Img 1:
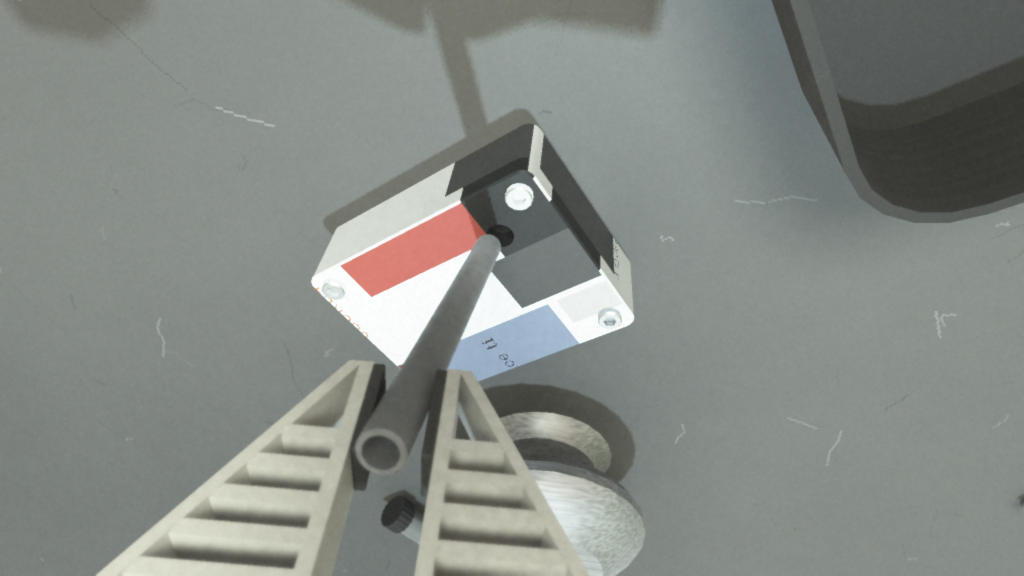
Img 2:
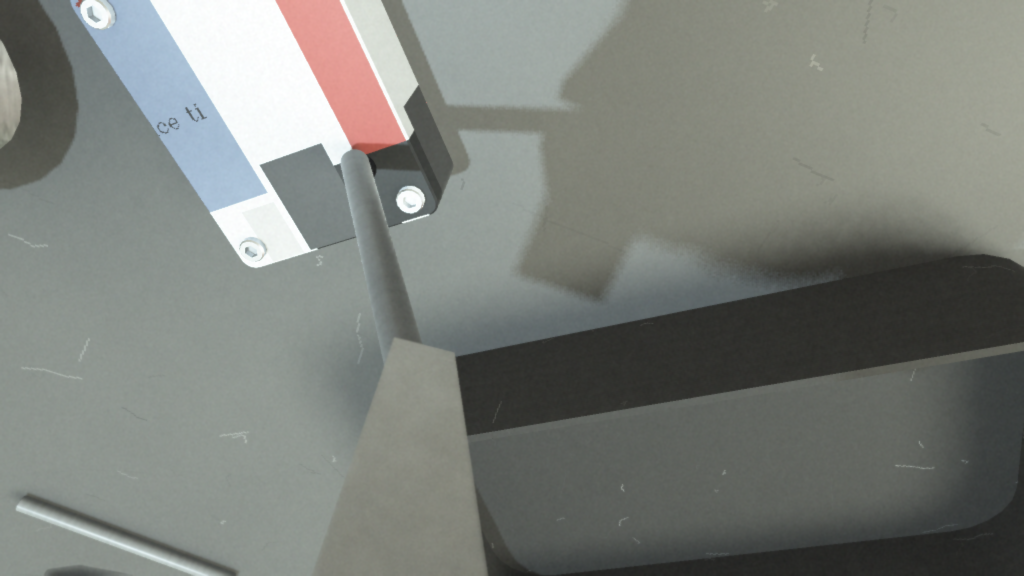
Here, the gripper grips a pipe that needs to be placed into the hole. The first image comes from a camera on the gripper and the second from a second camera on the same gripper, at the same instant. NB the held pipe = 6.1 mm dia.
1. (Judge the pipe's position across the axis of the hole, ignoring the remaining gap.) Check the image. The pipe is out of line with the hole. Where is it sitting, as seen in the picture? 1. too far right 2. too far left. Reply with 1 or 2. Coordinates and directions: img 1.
2
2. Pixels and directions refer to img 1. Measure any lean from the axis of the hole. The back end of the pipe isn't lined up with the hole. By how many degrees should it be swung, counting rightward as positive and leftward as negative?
+5°
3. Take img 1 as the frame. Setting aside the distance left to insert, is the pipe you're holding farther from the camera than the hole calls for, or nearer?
Farther
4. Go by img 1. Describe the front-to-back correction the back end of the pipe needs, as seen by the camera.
Leaning away from the camera
